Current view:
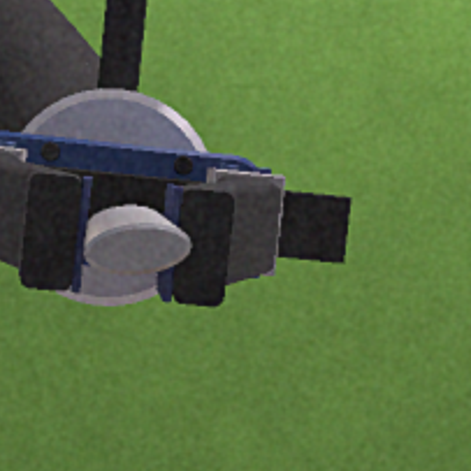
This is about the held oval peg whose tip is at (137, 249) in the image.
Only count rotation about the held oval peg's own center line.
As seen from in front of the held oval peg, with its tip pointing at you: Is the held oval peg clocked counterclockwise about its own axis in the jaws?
Yes
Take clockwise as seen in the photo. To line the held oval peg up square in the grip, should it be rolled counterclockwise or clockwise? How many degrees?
Clockwise, 11 deg
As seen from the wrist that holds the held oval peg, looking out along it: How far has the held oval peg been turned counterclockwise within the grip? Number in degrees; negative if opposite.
-11
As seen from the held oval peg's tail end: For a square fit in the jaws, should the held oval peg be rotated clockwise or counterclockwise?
Counterclockwise
